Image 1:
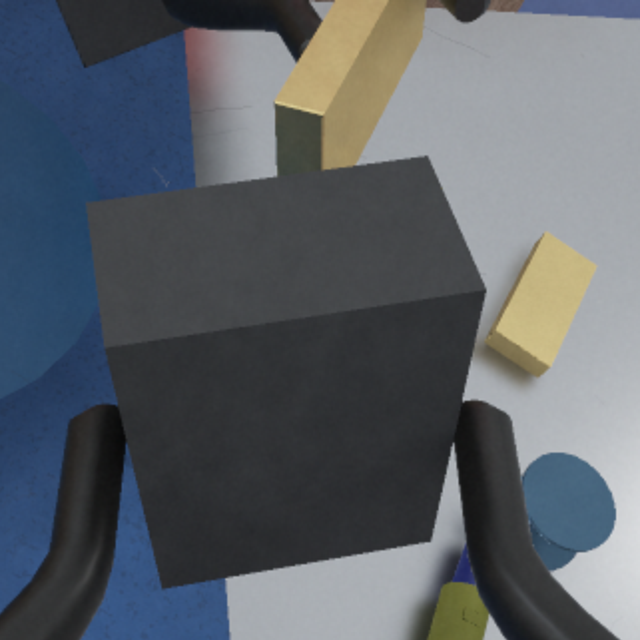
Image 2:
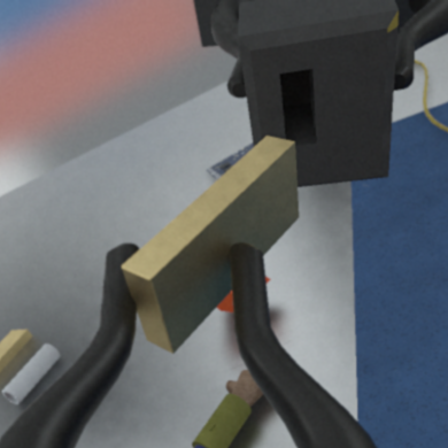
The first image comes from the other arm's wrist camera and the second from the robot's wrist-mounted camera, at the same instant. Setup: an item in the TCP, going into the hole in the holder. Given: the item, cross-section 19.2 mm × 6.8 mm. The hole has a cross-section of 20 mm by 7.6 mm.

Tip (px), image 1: (299, 168)
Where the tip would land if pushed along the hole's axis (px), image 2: (280, 118)
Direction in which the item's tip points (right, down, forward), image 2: [0.61, -0.62, 0.50]

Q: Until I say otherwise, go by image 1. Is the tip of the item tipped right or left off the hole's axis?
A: Left
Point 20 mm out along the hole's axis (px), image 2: (303, 157)
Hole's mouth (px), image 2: (298, 110)
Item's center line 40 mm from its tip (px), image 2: (168, 292)
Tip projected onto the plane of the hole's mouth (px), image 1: (340, 296)
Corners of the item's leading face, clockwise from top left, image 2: (267, 135), (295, 141), (299, 216), (274, 209)
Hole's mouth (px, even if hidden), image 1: (303, 292)
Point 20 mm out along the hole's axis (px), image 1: (271, 183)
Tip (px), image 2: (284, 177)

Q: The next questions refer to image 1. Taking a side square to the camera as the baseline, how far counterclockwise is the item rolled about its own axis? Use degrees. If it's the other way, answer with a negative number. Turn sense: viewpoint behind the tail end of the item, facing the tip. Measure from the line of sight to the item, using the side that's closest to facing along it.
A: -23.0

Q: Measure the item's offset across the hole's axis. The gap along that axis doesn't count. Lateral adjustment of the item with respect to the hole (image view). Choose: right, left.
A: Left

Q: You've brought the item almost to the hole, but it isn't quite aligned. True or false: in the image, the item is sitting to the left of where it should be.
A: False

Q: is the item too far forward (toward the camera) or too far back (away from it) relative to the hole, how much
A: too far back, 3 mm

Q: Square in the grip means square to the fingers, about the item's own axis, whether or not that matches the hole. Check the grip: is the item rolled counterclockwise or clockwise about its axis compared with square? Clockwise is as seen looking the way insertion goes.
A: Counterclockwise
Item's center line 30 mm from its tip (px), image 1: (374, 36)
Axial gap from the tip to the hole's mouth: 24 mm
